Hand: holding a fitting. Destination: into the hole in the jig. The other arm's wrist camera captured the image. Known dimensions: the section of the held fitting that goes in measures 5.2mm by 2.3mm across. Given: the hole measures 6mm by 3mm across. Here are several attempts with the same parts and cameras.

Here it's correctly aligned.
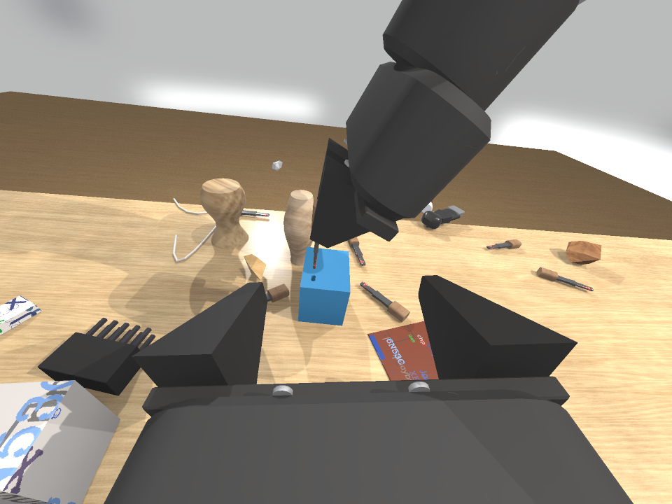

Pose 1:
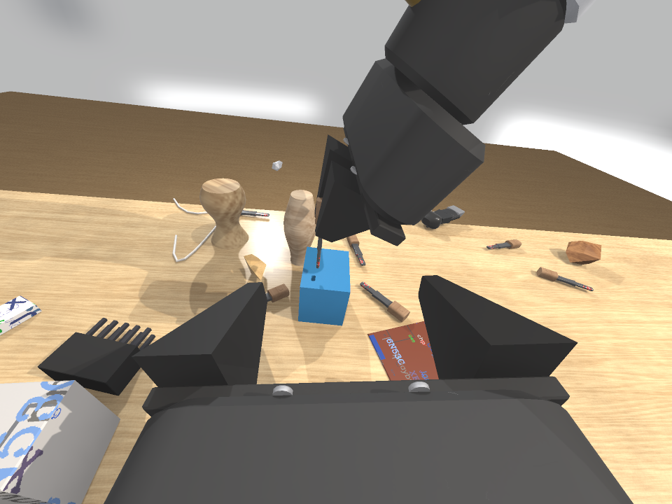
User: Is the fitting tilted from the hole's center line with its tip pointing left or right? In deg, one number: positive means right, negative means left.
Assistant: 1

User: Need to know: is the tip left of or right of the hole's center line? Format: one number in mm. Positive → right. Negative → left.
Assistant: 2

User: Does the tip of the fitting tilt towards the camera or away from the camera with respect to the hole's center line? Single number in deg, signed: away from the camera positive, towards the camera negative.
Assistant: -11
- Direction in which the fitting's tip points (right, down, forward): [-0.09, 0.88, 0.47]

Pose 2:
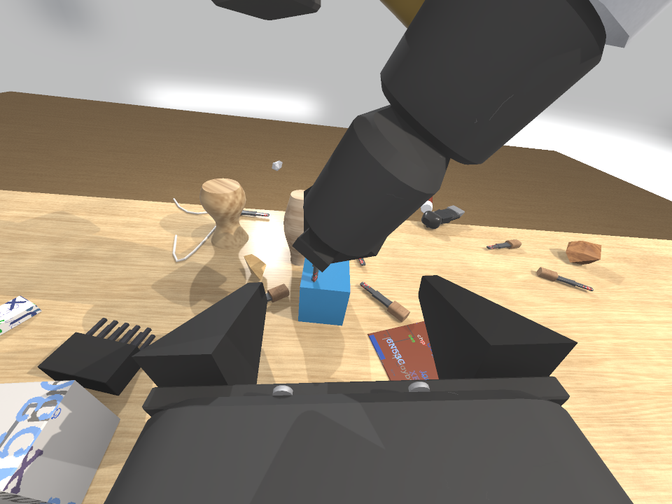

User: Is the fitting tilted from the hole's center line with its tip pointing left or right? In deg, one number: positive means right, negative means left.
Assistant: 0

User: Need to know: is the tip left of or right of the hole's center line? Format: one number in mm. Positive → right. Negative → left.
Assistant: 1

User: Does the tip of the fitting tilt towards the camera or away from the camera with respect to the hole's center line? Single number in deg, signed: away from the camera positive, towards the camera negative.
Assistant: 0
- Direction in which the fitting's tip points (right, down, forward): [-0.11, 0.77, 0.63]

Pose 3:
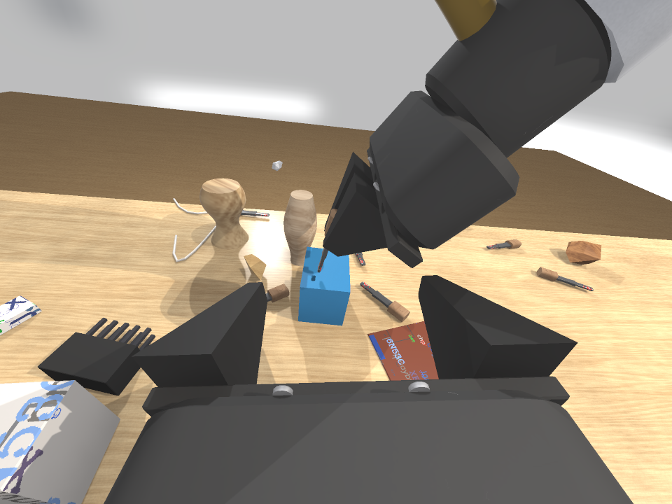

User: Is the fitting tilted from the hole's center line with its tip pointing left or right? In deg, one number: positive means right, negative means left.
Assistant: -9

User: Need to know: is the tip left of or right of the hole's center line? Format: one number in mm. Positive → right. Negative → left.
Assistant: 3

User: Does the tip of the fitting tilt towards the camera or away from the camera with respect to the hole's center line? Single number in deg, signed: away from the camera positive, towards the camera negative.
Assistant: 2
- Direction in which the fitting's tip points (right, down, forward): [-0.25, 0.72, 0.64]

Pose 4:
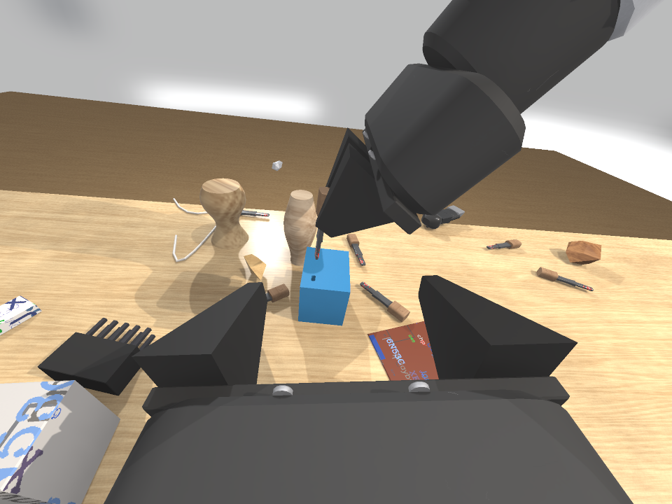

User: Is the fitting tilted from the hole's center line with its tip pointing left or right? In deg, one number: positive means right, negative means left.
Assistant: -3

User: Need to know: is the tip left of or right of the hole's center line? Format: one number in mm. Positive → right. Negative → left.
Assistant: 1

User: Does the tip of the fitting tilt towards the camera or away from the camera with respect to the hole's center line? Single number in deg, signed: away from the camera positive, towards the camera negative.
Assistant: -2
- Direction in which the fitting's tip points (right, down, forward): [-0.15, 0.78, 0.61]

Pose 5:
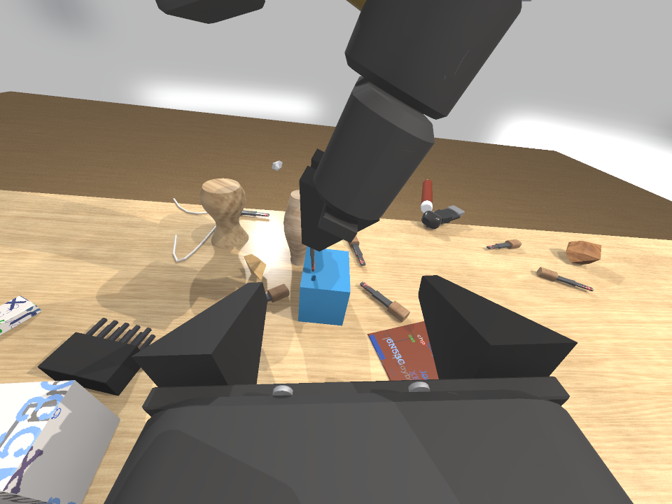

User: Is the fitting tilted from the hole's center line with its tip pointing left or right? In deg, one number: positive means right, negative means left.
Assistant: 6

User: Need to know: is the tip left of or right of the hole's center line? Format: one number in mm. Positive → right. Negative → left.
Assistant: -1

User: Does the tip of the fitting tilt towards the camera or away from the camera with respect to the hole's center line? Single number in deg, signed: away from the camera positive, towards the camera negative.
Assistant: -1
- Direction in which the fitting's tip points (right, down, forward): [0.00, 0.78, 0.62]

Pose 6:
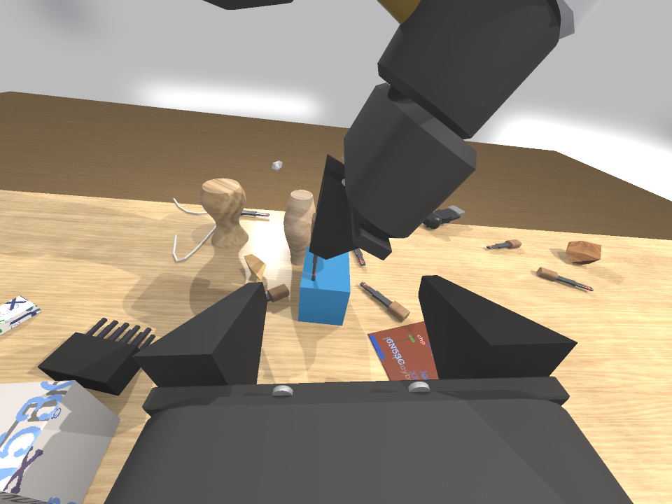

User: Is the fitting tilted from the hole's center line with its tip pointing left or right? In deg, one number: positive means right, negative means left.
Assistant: 0

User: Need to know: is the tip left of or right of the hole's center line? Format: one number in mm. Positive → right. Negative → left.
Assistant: 0

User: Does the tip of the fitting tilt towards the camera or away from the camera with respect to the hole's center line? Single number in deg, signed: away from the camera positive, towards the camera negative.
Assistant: 0
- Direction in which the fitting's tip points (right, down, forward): [-0.11, 0.77, 0.63]

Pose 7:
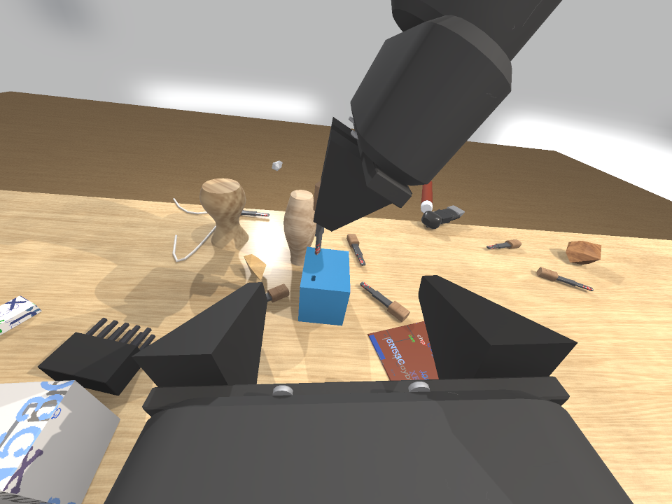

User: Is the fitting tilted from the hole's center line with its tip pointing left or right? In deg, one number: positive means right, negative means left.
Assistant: 0

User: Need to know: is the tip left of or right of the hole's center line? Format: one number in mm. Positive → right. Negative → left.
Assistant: 1

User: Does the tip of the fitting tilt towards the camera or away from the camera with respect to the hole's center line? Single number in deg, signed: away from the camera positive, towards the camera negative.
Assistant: 0
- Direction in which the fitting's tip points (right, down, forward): [-0.11, 0.77, 0.63]
